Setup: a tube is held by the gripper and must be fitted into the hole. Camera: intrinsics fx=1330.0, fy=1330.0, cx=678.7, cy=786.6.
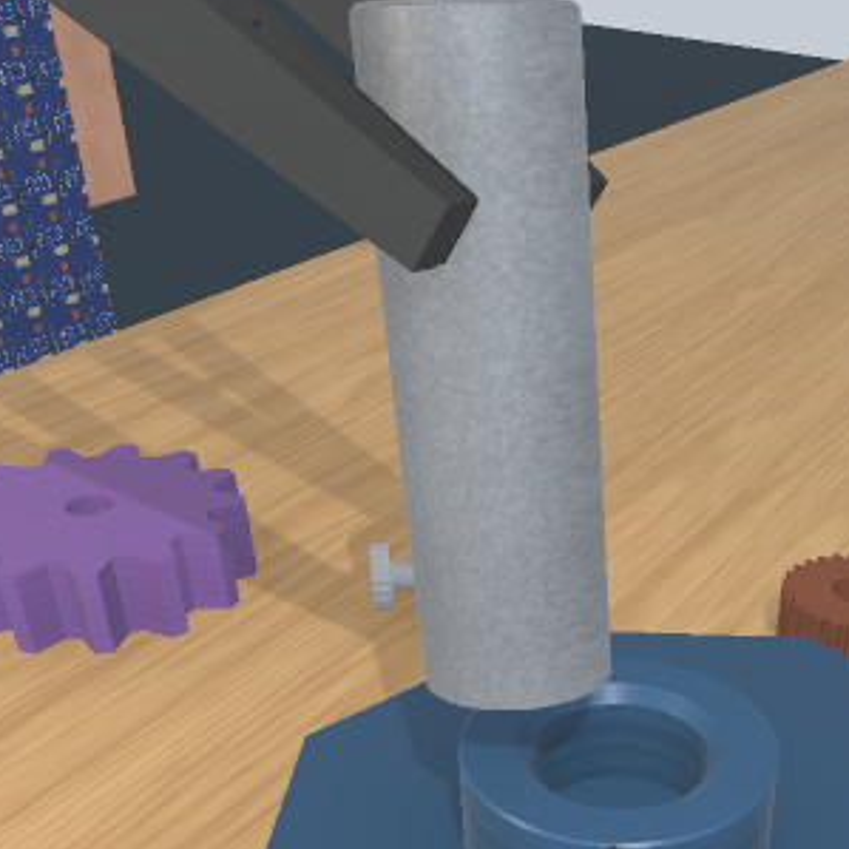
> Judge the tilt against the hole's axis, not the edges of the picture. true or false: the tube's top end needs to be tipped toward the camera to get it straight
true
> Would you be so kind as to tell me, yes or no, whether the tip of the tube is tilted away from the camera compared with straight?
No
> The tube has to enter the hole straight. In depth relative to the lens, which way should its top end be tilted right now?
Toward the lens
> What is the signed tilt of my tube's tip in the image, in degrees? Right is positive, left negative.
3°
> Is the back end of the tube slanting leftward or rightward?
It slants leftward.
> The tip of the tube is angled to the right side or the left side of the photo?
It is angled to the right side.
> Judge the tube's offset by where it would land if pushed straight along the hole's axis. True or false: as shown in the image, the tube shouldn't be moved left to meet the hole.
True
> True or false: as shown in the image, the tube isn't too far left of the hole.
False
